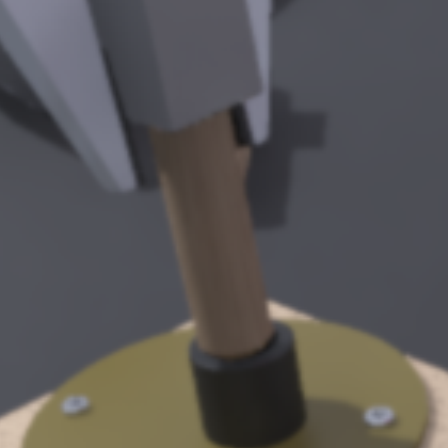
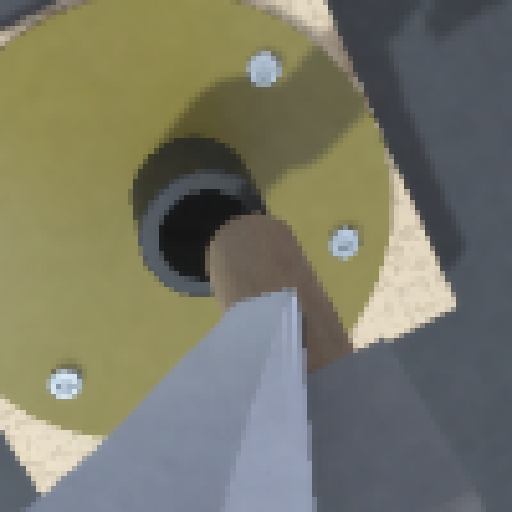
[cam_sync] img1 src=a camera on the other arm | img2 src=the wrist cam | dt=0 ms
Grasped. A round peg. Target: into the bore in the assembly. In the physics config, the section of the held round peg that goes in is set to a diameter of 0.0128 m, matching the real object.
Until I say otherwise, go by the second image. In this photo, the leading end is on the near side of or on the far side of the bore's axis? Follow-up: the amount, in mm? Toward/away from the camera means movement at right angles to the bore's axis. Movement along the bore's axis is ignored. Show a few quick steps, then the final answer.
The second image: leading end at (250, 250), bore at (206, 235)
The first image: leading end at (237, 345), bore at (240, 340)
Let g be the gap along the axis, d the offset away from the second image's camera, and s the offset to the right in the second image
s ≈ 4.8 mm
In the second image it looks 4.0 mm out along the axis: 0.41 g + 0.91 d - 0.04 s = 4.0
In the first image it looks -0.7 mm out along the axis: 0.89 g - 0.23 d - 0.4 s = -0.7
Solving: g = 2.3 mm, d = 3.6 mm
=> far side, 3.6 mm
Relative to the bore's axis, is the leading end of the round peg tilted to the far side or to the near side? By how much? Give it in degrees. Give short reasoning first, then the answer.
Leading end at (250, 250)
50 mm back along its center line: (353, 492)
If it were straight, that would be at (346, 473)
The difference has a component of 20.2 px to the far side
At about 9.32 px/mm, that's 20.2 / 9.32 = 2.2 mm
Its back end leans asin(2.2 / 50) = 3° that way, so its leading end points to the near side
=> near side, 3°
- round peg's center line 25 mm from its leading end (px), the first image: (208, 209)
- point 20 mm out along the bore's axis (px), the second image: (229, 301)
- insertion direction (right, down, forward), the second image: [-0.18, -0.22, 0.96]
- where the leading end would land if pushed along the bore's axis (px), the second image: (247, 244)
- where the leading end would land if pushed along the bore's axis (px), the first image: (239, 357)
